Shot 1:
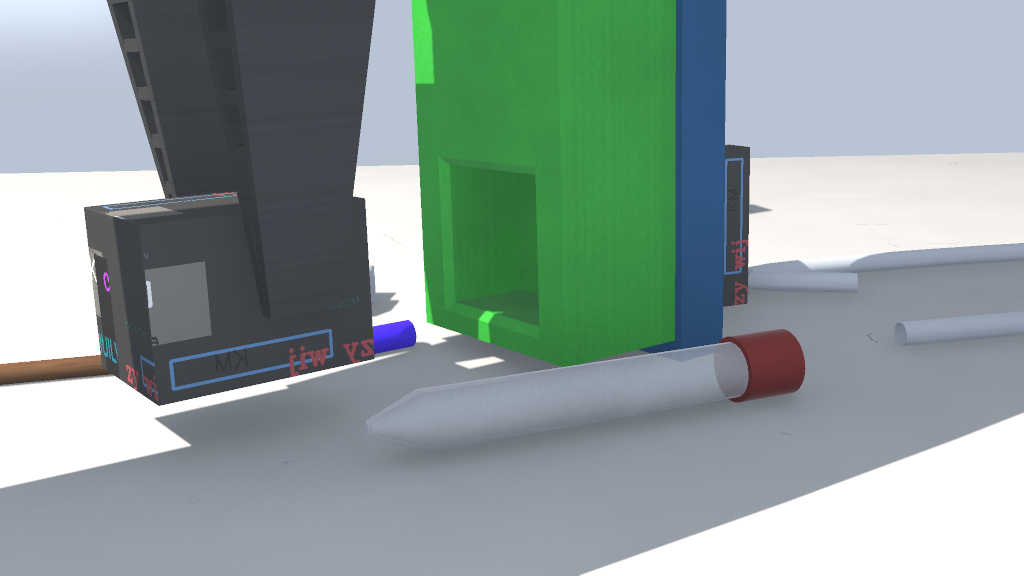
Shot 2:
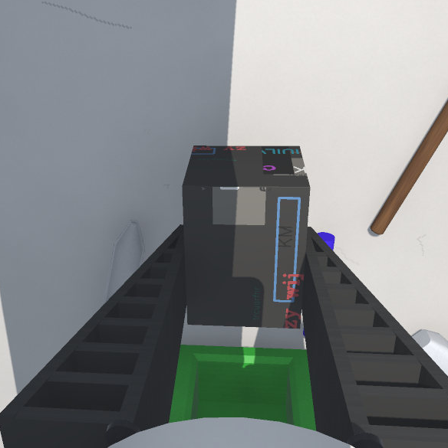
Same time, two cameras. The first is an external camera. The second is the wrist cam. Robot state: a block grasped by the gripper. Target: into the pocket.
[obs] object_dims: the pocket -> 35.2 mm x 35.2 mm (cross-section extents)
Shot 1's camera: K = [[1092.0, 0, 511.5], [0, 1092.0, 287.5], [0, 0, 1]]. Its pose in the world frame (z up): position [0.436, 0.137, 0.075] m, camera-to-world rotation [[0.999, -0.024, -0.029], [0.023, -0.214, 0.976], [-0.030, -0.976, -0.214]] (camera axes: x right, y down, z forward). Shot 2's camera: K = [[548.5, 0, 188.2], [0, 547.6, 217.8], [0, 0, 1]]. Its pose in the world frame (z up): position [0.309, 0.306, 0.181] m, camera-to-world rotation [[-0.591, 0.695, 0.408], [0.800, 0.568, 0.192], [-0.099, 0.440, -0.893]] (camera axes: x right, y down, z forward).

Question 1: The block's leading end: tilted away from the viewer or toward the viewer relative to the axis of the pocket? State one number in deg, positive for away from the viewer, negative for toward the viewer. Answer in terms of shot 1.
0
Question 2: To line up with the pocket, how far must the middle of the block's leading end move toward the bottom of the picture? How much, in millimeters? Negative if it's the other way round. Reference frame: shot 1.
0
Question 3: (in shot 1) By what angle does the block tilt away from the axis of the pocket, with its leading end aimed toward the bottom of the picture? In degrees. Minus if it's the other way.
0
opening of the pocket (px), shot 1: (486, 243)
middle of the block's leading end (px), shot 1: (331, 268)
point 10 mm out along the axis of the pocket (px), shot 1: (452, 249)
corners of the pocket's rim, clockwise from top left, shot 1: (443, 165), (530, 175), (534, 328), (449, 303)
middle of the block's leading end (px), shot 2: (243, 295)
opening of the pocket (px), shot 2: (242, 391)
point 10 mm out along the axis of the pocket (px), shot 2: (242, 369)
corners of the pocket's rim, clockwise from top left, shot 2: (197, 356), (288, 360), (295, 432), (188, 426)
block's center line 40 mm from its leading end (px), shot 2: (245, 182)
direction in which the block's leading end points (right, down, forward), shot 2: [0.03, 0.90, 0.44]
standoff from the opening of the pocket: 41 mm
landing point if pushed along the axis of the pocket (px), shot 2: (242, 391)
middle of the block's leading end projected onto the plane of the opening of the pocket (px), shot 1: (486, 244)
